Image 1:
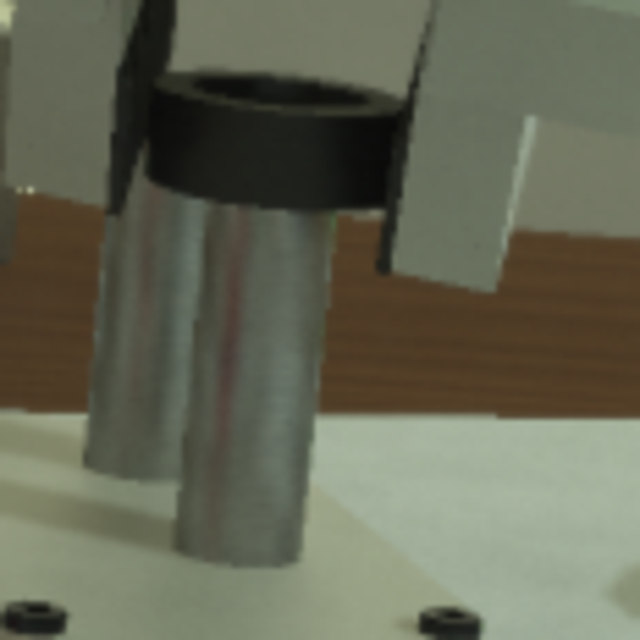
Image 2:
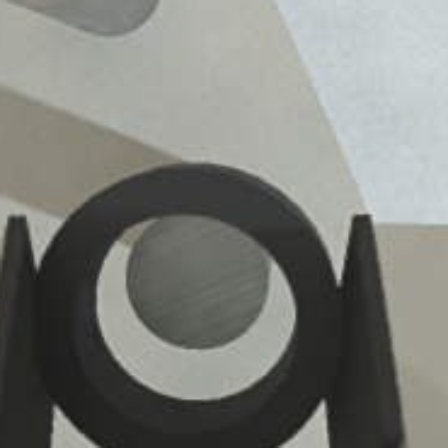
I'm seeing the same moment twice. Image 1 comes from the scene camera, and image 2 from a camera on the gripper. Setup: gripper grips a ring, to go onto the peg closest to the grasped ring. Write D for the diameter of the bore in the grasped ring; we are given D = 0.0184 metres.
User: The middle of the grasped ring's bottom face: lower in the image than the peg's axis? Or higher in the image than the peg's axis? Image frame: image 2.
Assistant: Lower

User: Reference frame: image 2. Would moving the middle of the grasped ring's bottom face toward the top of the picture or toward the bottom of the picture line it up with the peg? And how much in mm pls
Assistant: Up, 2.0 mm

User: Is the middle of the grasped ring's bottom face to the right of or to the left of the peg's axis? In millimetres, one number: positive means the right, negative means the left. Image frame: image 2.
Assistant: 0.0
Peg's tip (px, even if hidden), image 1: (272, 197)
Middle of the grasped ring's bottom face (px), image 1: (271, 188)
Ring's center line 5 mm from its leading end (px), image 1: (275, 139)
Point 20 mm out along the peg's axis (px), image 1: (291, 2)
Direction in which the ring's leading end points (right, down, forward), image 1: [-0.10, 0.98, 0.18]
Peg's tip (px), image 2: (196, 280)
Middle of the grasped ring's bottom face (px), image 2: (195, 303)
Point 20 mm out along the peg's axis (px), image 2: (170, 326)
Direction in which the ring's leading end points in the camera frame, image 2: [0.12, -0.26, 0.96]
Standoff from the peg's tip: 1.3 mm
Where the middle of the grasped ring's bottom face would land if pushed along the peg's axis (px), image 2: (196, 301)
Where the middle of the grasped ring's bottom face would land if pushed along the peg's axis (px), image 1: (269, 200)
